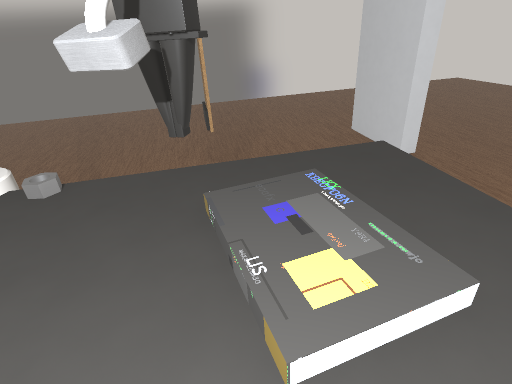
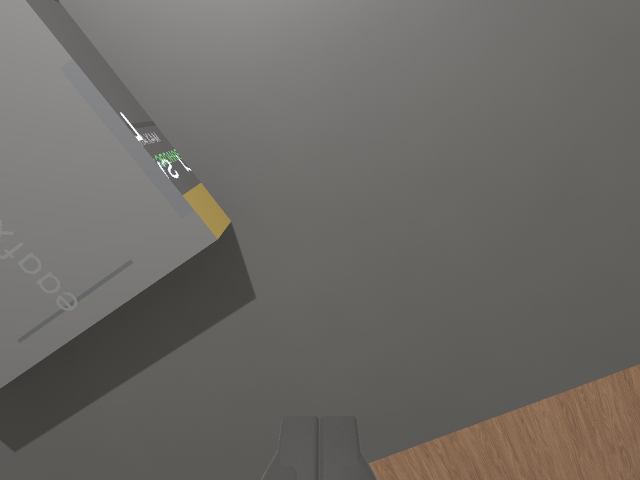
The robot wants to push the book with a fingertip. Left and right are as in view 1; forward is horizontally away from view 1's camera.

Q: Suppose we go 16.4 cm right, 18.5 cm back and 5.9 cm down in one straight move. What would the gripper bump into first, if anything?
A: The book
